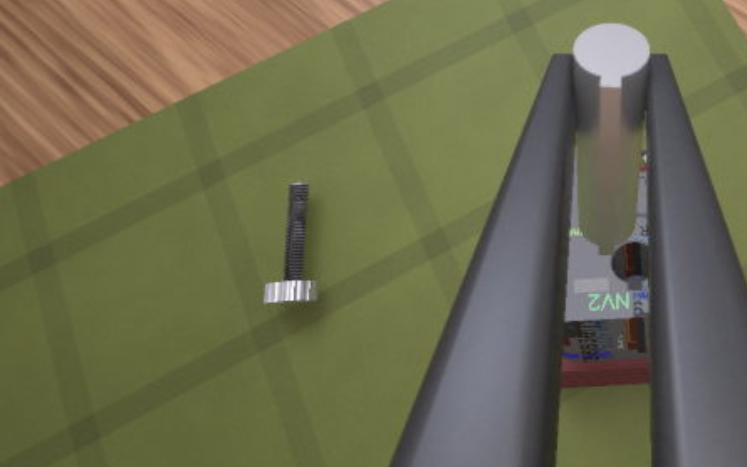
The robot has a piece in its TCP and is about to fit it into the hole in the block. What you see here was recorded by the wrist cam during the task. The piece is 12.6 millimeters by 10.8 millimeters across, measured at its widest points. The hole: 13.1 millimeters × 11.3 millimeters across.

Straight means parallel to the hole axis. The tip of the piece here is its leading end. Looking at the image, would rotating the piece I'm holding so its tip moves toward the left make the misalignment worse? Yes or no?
Yes

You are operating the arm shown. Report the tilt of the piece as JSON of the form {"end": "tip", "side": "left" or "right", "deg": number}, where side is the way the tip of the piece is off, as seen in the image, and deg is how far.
{"end": "tip", "side": "left", "deg": 5}

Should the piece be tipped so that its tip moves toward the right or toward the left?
Its tip should move toward the right.

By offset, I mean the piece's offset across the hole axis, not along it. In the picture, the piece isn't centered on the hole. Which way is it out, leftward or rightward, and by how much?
Leftward, 4.9 mm

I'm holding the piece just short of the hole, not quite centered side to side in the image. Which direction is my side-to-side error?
Leftward.

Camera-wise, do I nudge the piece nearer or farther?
farther

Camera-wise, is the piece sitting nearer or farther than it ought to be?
nearer
